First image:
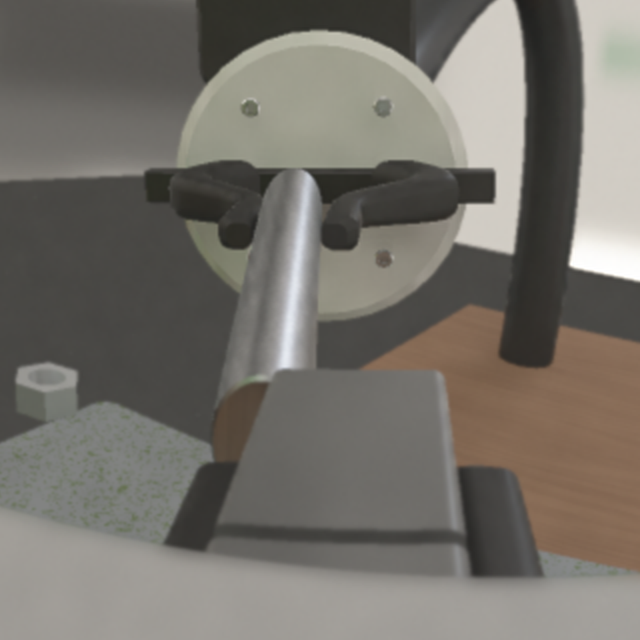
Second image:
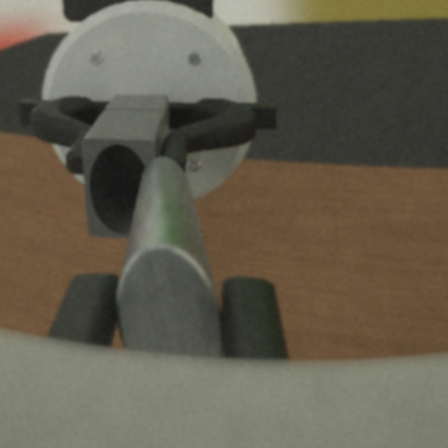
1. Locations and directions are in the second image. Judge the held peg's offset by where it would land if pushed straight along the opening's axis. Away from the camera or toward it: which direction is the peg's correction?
Away from the camera.

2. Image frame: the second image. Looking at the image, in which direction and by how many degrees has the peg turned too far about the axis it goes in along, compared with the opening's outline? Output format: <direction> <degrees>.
counterclockwise 8

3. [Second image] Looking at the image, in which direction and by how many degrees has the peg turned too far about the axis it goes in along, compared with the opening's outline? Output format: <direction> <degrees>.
counterclockwise 8

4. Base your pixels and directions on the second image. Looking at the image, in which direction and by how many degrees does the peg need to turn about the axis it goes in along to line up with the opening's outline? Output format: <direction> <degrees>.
clockwise 8

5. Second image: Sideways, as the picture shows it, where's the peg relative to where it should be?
Too far right

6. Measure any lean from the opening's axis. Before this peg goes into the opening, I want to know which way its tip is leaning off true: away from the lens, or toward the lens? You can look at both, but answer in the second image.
Away from the lens

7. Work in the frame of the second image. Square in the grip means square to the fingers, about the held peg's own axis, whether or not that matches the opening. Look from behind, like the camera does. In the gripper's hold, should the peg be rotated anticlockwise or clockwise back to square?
It should be rotated clockwise by 9 degrees.
